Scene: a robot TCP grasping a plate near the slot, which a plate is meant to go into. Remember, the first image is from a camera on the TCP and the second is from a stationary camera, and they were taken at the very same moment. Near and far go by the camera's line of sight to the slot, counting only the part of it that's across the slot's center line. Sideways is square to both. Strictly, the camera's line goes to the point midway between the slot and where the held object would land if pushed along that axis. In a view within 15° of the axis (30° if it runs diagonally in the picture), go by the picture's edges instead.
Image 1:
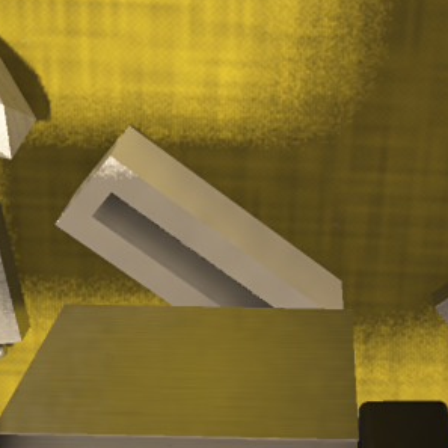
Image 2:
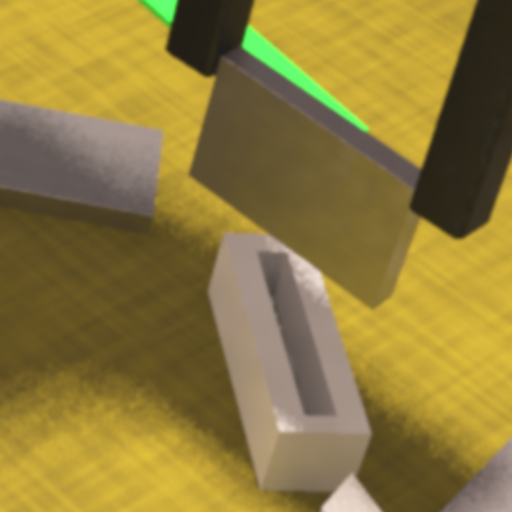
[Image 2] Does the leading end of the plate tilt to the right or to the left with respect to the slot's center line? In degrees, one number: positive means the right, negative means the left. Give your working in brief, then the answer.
Leading end at (287, 235)
30 mm back along its center line: (320, 133)
If it were straight, that would be at (319, 131)
The difference has a component of 1.8 px to the right
At about 4.8 px/mm, that's 1.8 / 4.8 = 0.4 mm
Its tail end leans asin(0.4 / 30) = 1° that way, so its leading end points to the left
So: -1
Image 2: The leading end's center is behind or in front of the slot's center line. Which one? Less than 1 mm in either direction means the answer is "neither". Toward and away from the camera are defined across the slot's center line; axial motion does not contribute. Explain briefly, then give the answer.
Image 2: leading end at (287, 235), slot at (295, 330)
Image 1: leading end at (208, 321), slot at (200, 274)
Let g be the gap along the axis, d the offset away from image 2's camera, and s the offset to the right in image 2
s ≈ -8.0 mm
In image 2 it looks 19.6 mm out along the axis: 0.75 g + 0.66 d + 0.01 s = 19.6
In image 1 it looks 3.5 mm across the axis (right is positive): 0.67 d - 0.75 s = 3.5
Solving: g = 29.5 mm, d = -3.7 mm
So: In front
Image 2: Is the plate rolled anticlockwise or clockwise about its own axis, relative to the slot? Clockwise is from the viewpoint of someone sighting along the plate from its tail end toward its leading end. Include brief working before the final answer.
Across its leading end, its midline runs from (197, 170) to (381, 304)
Matched to the slot, that would run from (264, 155) to (312, 321)
So it's rolled about 39° anticlockwise
So: Anticlockwise
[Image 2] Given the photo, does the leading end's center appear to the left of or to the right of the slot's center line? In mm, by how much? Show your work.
Leading end at (287, 235), slot at (295, 330)
Gap along the axis ≈ 29.3 mm
Pushed straight in, it lands at (258, 330)
Its miss has a component of 35.6 px to the left
Scale that way ≈ 4.46 px/mm
Offset = 35.6 / 4.46 = 8.0 mm
So: Left, 8.0 mm
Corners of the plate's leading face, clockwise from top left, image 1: (65, 303), (351, 308), (350, 340), (67, 334)
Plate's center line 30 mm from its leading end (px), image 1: (181, 431)
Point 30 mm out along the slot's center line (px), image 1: (181, 356)
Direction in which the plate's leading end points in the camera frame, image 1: [0.01, -0.28, 0.96]
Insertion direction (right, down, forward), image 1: [-0.01, -0.29, 0.96]
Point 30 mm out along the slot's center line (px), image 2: (326, 233)
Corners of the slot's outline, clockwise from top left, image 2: (256, 251), (287, 252), (337, 416), (304, 415)
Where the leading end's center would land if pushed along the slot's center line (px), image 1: (224, 246)
